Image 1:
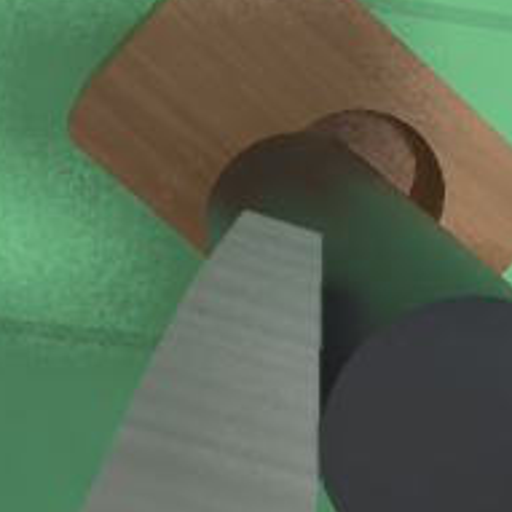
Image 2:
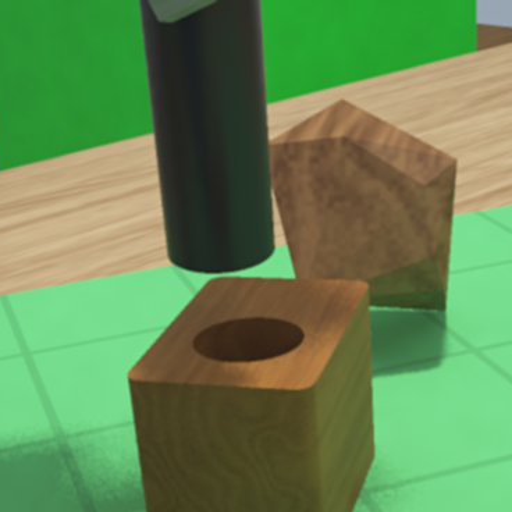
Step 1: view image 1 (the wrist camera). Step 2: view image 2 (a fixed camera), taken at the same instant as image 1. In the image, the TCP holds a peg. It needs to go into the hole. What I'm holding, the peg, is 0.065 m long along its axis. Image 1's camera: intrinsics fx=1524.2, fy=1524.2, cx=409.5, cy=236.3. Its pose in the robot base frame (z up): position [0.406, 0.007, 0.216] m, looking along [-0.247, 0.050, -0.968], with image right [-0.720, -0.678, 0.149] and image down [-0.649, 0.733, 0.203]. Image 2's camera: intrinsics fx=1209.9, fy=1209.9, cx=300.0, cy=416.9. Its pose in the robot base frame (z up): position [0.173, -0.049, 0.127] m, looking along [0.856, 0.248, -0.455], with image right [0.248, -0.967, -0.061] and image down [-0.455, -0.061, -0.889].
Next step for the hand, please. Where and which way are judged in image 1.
Swing the peg's rear end 6° to the left, pivoting on its tip. Move the peg 8.5 mm to the right. Then guide it straight in.
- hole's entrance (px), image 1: (358, 196)
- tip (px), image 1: (296, 222)
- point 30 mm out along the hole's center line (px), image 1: (393, 249)
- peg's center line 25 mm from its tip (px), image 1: (343, 282)
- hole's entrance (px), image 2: (248, 339)
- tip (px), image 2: (221, 249)
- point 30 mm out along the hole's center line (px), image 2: (234, 180)
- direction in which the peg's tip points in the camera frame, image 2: [0.04, 0.84, 0.54]
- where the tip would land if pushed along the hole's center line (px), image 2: (228, 324)
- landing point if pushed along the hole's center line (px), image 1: (286, 198)
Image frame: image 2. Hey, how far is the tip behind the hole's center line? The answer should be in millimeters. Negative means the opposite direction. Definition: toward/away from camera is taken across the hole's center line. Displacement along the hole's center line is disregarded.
7.7
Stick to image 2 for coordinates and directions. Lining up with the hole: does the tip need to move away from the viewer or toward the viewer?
toward
